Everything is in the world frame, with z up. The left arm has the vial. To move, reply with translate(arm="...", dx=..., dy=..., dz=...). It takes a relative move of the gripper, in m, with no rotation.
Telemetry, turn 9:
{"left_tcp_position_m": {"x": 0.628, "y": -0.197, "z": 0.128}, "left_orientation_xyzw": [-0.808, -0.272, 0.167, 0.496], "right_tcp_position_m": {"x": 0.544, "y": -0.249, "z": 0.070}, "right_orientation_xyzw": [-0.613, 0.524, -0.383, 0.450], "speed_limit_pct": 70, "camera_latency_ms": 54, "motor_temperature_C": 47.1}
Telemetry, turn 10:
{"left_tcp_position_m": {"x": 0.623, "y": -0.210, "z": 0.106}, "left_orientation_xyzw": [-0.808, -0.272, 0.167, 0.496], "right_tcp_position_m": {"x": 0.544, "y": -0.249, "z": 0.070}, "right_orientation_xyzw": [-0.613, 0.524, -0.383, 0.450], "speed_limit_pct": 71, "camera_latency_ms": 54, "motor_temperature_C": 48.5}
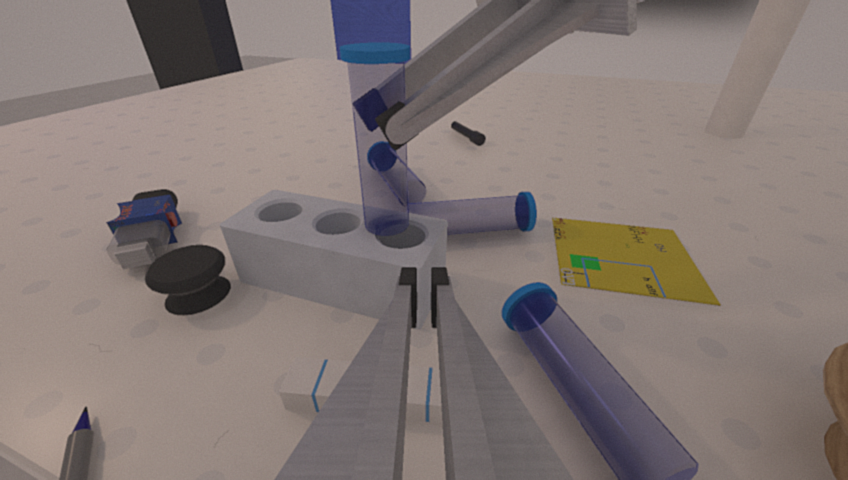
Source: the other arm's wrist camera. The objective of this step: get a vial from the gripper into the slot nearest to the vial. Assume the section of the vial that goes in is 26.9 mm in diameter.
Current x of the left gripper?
0.623 m

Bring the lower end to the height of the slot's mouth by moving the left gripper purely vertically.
translate(arm="left", dx=0.000, dy=0.000, dz=0.000)

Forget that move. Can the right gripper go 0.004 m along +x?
translate(arm="right", dx=0.004, dy=0.000, dz=0.000)
